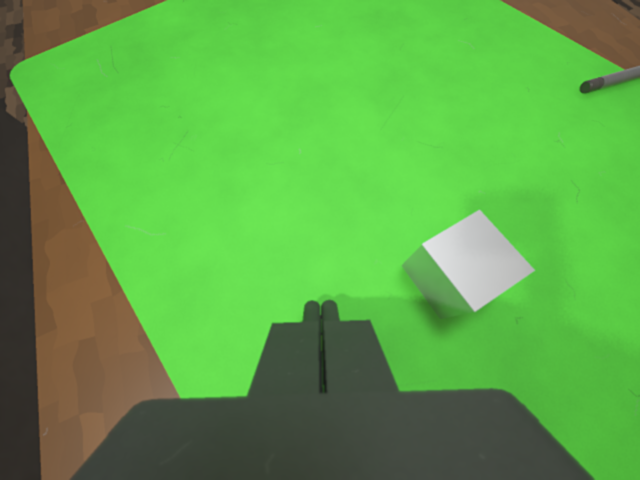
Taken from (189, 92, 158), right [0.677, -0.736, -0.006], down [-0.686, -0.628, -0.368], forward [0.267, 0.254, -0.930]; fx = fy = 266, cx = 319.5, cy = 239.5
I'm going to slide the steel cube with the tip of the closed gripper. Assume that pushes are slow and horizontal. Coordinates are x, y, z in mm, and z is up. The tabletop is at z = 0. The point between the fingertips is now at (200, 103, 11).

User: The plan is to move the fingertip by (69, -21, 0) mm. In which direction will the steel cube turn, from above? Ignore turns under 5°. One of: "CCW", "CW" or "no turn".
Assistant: CW

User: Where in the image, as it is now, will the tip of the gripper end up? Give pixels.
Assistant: (426, 249)

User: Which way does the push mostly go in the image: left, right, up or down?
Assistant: right

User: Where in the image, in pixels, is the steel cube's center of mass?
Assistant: (458, 267)

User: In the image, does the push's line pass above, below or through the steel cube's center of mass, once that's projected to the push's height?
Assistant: Above it
